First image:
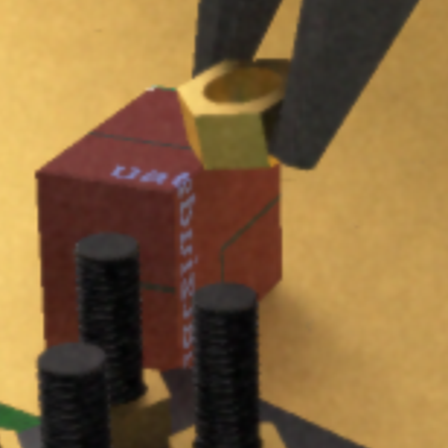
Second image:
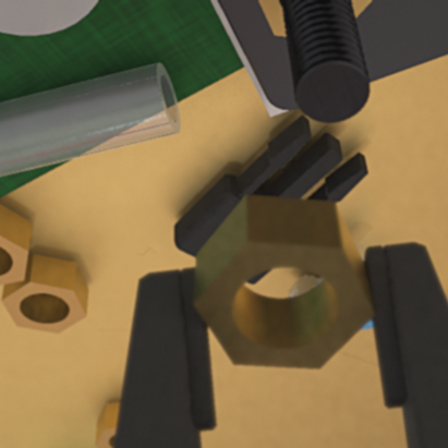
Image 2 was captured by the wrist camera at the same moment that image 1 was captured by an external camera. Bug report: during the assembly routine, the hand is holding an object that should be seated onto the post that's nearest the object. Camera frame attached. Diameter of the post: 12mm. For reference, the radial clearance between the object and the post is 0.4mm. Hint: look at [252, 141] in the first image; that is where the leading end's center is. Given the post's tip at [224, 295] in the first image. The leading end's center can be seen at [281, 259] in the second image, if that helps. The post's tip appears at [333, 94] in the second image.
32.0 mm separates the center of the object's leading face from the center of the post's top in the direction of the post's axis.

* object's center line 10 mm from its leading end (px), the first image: [241, 87]
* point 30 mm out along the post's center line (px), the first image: [221, 133]
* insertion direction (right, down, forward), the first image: [-0.03, 0.91, 0.42]
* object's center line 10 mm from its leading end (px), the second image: [285, 308]
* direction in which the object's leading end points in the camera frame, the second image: [-0.07, -0.65, 0.76]
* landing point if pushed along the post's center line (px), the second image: [265, 105]
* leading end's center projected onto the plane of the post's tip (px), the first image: [255, 317]

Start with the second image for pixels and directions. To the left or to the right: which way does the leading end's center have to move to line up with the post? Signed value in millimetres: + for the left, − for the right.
-10

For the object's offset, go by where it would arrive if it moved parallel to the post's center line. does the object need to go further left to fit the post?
no

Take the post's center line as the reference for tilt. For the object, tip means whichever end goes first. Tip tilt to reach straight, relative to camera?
11° toward the camera.

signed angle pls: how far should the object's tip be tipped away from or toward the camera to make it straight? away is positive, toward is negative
-11°

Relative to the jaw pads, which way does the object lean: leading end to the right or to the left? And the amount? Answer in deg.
1° right
